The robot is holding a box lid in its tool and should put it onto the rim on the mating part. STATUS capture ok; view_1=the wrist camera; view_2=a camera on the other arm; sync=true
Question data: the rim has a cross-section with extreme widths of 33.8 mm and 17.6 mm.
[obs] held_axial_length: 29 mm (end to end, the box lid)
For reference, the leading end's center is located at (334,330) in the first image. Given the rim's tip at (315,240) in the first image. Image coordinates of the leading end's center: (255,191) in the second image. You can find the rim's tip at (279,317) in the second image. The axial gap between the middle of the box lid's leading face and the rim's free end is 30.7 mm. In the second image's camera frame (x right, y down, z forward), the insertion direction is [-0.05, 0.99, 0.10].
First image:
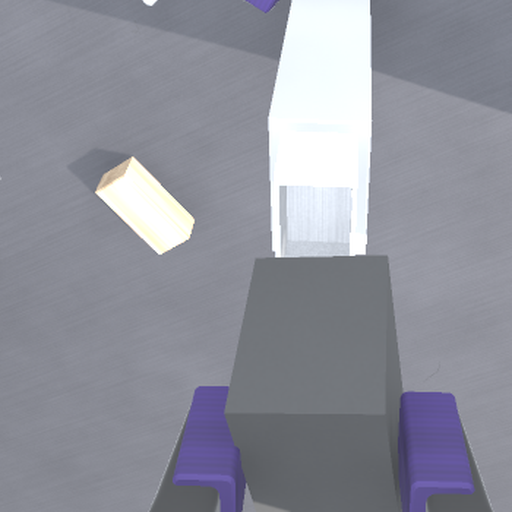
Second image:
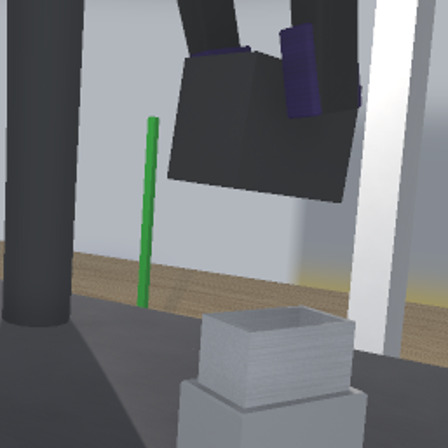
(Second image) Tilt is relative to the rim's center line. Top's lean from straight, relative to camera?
2° away from the camera.
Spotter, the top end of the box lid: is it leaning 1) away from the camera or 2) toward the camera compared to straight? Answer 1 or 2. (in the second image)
1
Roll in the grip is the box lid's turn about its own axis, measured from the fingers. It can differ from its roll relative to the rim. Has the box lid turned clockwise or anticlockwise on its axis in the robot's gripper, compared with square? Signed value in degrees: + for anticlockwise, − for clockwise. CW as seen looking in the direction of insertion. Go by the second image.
8
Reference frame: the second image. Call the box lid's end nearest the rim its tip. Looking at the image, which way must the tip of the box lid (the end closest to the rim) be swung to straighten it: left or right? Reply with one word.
right
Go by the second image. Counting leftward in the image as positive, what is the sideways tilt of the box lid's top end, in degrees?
-5°
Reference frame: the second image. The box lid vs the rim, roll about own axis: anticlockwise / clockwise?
Anticlockwise
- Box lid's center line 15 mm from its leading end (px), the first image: (327,405)
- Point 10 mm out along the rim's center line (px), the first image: (312,272)
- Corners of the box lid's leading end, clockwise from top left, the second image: (166,178), (270,193), (341,203), (235,188)
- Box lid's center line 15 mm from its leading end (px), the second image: (265,130)
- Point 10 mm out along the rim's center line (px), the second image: (282,277)
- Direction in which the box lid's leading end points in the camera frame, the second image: [-0.14, 0.99, 0.09]
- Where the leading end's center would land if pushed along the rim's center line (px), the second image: (246,314)
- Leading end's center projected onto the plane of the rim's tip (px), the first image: (339,219)
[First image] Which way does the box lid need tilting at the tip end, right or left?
Left
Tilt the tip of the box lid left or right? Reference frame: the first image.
Left
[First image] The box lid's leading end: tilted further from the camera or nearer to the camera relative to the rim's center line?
Nearer
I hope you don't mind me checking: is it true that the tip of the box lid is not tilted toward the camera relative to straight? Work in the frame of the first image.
No
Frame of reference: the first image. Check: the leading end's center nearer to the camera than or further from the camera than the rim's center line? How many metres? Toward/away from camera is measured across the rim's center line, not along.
0.0063 m nearer
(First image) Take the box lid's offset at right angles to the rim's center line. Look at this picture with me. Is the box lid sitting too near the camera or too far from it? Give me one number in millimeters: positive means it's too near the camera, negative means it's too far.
+6.3 mm
